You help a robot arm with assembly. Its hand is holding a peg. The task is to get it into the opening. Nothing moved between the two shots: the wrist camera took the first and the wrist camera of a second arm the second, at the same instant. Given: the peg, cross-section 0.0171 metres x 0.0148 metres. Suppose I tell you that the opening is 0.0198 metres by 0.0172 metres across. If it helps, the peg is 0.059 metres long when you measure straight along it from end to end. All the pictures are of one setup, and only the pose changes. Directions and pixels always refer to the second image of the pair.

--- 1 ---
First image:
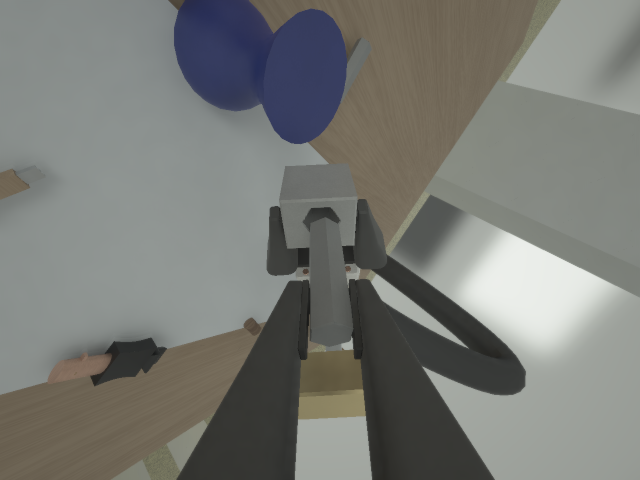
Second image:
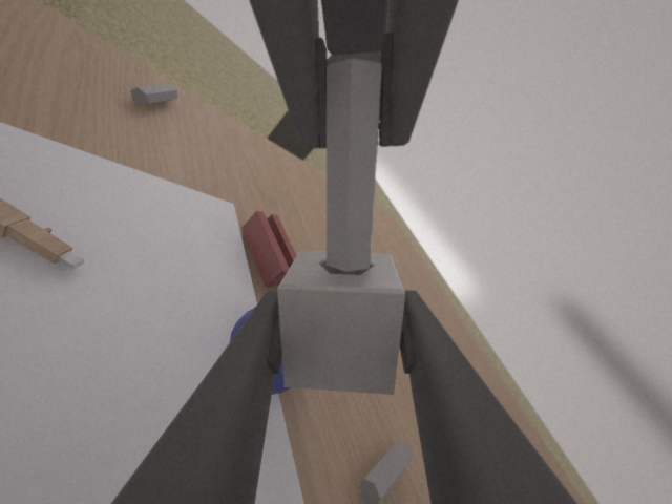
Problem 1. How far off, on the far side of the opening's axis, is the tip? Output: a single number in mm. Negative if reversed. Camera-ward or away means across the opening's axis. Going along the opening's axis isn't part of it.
-4

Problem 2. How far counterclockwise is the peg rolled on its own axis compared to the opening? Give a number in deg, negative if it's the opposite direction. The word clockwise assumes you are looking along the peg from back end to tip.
23.9

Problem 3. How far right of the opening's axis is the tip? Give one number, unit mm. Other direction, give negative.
1

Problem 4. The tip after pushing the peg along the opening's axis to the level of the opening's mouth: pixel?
(348, 267)

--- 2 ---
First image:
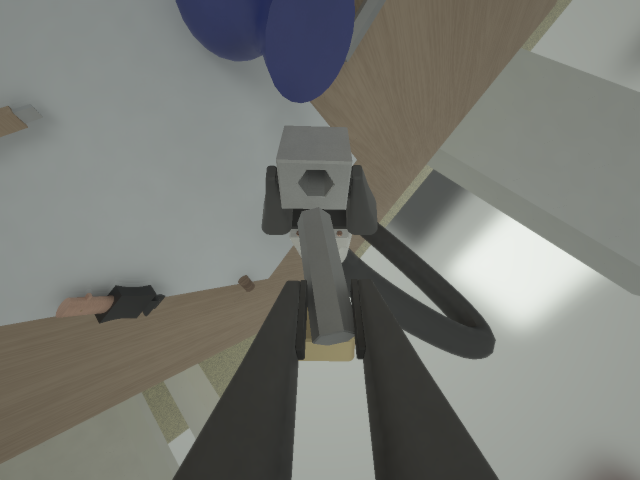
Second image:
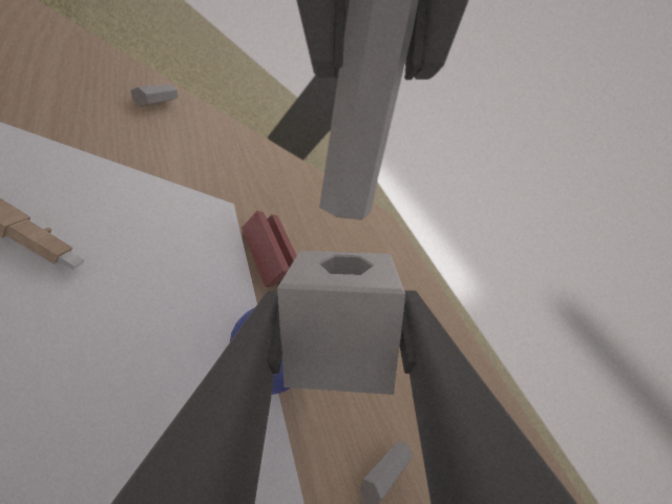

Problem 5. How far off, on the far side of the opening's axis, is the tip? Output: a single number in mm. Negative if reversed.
-6

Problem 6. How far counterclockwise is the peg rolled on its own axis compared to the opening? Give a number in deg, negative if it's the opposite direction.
13.1

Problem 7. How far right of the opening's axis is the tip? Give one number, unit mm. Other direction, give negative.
-1

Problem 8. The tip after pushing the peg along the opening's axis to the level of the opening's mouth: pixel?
(343, 270)

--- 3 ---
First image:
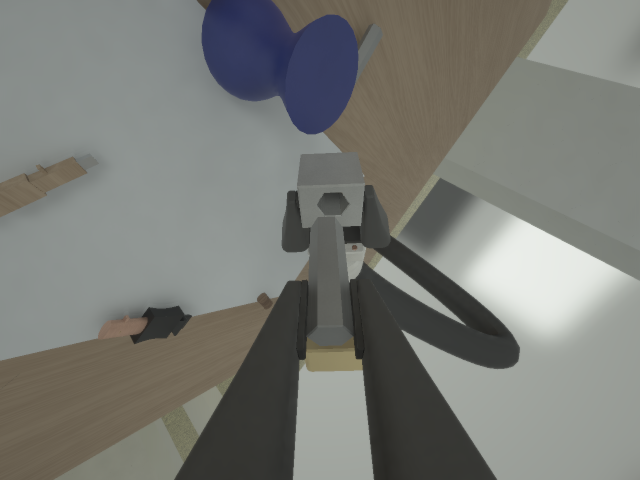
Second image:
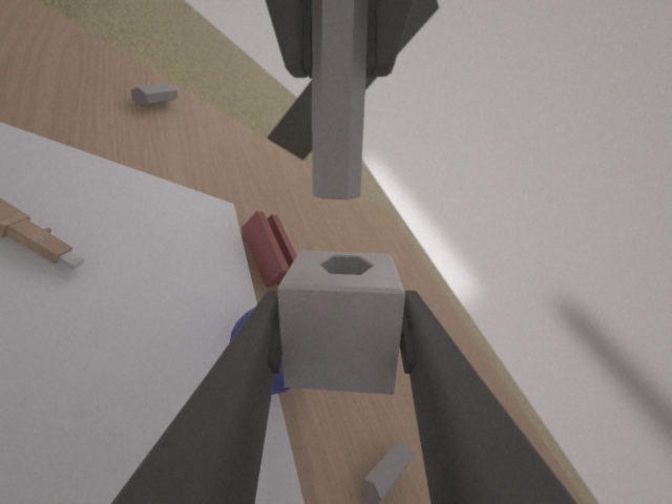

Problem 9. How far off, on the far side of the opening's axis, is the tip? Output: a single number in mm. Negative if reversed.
4

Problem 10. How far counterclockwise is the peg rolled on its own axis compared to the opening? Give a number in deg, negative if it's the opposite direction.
-0.5

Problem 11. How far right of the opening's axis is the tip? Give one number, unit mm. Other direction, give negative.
-4

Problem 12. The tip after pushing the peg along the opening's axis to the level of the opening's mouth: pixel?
(335, 259)

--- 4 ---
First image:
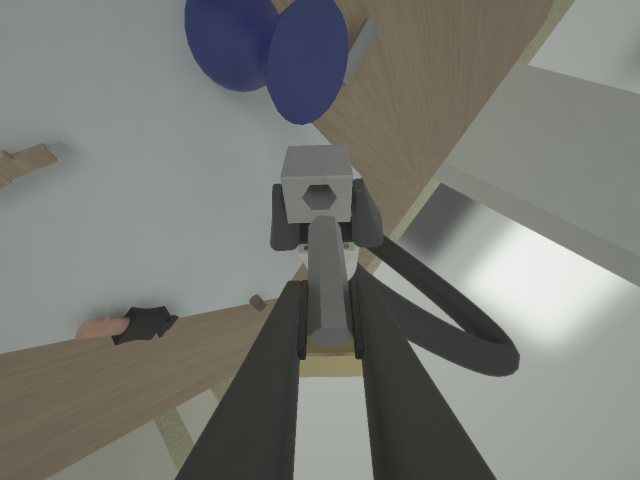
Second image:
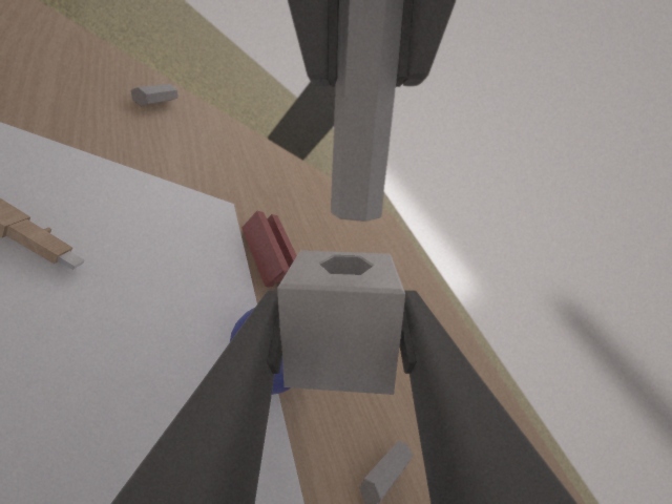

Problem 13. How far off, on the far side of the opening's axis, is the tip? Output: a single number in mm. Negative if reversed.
-5

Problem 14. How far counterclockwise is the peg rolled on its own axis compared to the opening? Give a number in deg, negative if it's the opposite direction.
-8.2

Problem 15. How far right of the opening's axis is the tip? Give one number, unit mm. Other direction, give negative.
3

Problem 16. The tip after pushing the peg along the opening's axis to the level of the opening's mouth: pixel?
(353, 269)

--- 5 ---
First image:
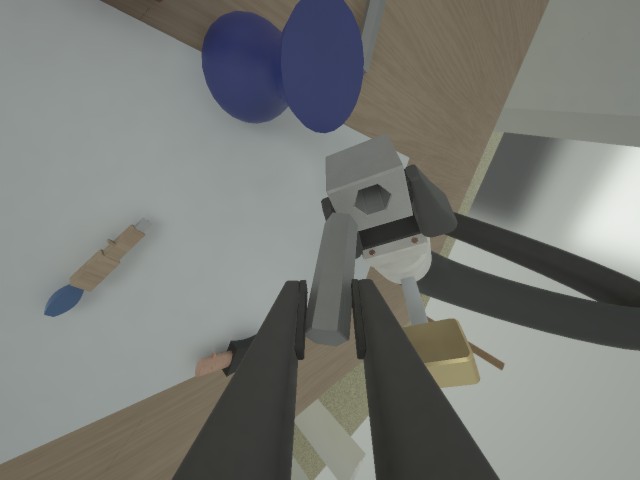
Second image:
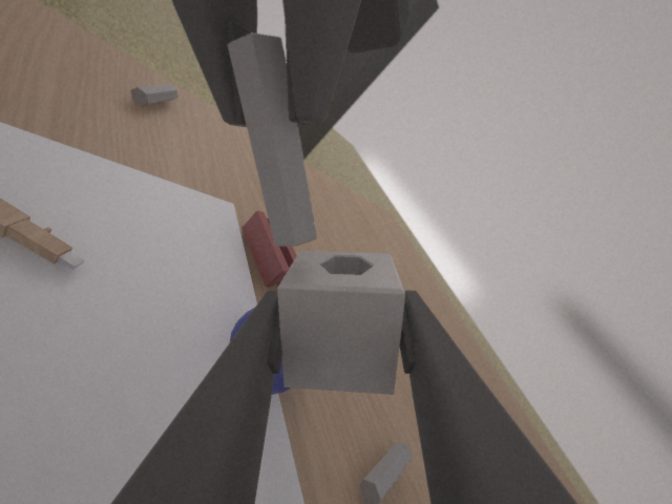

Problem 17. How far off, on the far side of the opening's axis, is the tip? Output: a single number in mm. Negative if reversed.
1

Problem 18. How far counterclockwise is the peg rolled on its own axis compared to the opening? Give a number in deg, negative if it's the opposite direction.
-20.0

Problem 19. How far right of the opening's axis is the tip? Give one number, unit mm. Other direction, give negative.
-18

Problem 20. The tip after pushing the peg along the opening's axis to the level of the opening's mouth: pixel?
(297, 262)
